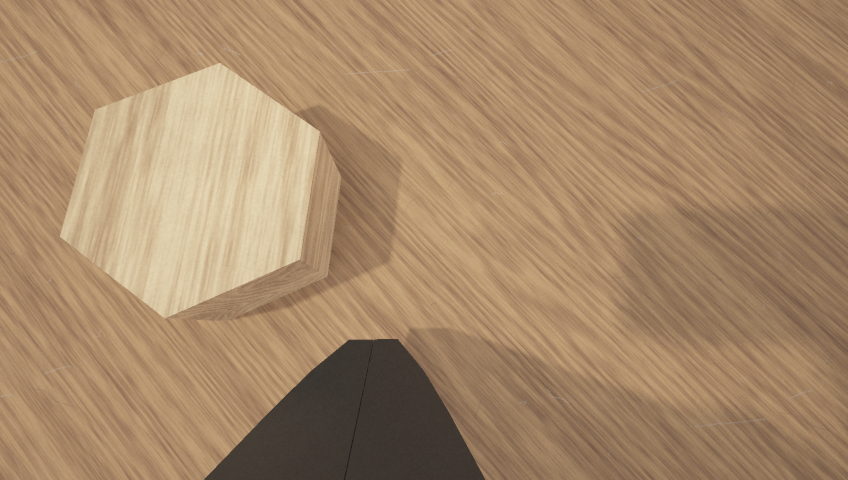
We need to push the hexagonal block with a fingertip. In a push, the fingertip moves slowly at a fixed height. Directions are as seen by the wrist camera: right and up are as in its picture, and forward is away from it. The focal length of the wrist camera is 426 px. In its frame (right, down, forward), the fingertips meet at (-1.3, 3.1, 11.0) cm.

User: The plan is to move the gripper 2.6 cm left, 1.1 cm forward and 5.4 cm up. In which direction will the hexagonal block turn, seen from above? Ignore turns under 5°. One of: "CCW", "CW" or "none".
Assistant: CCW

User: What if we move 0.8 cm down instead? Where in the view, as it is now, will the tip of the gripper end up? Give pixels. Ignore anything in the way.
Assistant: (374, 390)

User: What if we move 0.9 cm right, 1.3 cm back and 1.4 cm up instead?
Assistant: (406, 312)

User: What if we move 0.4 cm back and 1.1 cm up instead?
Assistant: (373, 317)
